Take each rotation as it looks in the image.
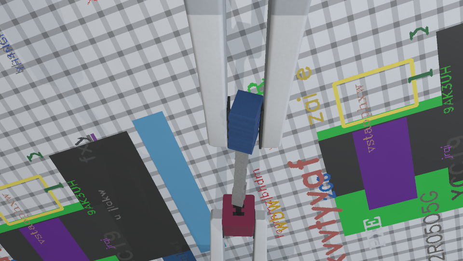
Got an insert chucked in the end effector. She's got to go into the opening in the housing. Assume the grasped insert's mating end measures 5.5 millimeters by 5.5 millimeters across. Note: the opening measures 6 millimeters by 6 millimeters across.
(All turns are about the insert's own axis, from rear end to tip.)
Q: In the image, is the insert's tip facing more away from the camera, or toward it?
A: Away
